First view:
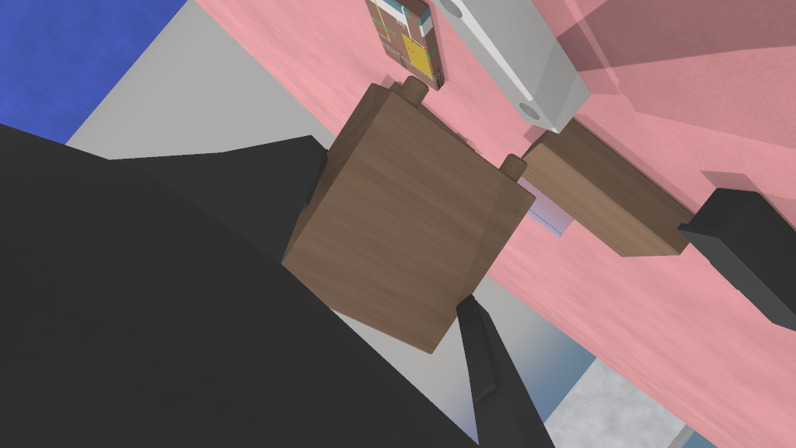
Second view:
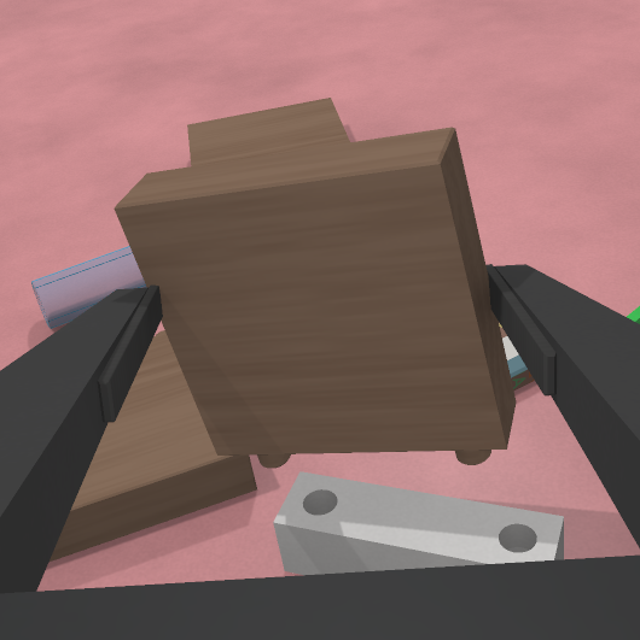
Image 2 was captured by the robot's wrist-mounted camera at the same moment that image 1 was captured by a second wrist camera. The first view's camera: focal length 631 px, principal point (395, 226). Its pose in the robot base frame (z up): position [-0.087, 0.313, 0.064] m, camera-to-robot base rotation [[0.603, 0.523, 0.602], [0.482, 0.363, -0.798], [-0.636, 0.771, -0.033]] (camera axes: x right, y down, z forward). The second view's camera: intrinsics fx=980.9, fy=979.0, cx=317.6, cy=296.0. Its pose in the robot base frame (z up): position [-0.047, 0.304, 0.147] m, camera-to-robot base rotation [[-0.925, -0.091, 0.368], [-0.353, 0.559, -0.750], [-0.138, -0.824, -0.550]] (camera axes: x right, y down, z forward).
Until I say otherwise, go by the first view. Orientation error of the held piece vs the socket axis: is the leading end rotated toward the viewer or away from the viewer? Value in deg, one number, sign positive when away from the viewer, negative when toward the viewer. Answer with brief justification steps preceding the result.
If it were straight, the held piece would be seen about 77° from end-on
It's seen about 83° from end-on
Its tail end leans 83 - 77 = 6° away from the viewer, so its leading end points toward the viewer
Answer: -6
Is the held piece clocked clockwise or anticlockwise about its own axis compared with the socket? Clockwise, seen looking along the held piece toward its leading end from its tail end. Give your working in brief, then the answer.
Across its leading end, its midline runs from (411, 74) to (525, 163)
Matched to the socket, that would run from (414, 75) to (521, 161)
So it's rolled about 5° anticlockwise
Answer: Anticlockwise
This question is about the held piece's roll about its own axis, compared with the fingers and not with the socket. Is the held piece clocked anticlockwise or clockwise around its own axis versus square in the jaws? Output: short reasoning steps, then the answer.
Across its leading end, its midline runs from (411, 74) to (525, 163)
Square in the fingers, that would run from (402, 73) to (538, 168)
So it's rolled about 19° clockwise
Answer: Clockwise
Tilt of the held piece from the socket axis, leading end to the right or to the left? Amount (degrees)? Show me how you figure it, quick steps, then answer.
Leading end at (472, 122)
50 mm back along its center line: (363, 288)
If it were straight, that would be at (344, 277)
The difference has a component of 22.4 px to the right
At about 3.98 px/mm, that's 22.4 / 3.98 = 5.6 mm
Its tail end leans asin(5.6 / 50) = 6° that way, so its leading end points to the left
Answer: Left, 6°
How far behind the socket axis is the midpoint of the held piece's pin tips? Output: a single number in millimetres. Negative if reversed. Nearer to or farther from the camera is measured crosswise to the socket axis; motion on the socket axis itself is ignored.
4.5
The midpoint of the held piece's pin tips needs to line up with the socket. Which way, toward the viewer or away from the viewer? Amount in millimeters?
Toward, 4.5 mm
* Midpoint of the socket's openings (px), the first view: (493, 63)
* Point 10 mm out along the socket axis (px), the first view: (466, 94)
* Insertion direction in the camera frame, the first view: [0.64, -0.77, 0.03]
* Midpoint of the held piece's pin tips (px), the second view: (371, 457)
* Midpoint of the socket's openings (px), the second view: (415, 519)
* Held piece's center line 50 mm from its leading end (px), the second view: (291, 208)
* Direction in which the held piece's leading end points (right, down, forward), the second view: [0.27, 0.84, 0.47]
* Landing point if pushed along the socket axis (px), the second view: (379, 510)
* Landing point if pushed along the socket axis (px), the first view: (506, 81)
